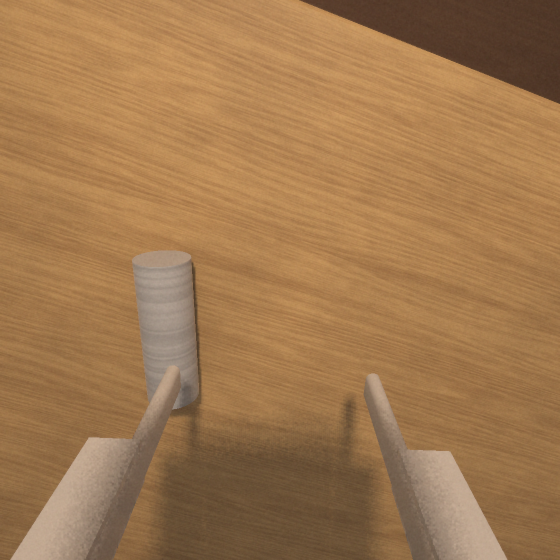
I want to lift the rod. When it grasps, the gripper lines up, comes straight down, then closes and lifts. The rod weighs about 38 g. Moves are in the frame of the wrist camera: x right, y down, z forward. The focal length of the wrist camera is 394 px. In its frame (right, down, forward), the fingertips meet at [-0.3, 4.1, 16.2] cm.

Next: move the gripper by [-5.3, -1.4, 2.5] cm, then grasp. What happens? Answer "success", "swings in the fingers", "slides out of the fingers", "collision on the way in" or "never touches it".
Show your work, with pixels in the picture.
Open fingertips: [83, 334] and [241, 340]
Their height above the table: 2.4 cm
Way in: clear.
The fingers overlap it by 0.2 cm from their tips.
They meet a corner or a slope.
That's too steep for friction to hold.
Answer: slides out of the fingers
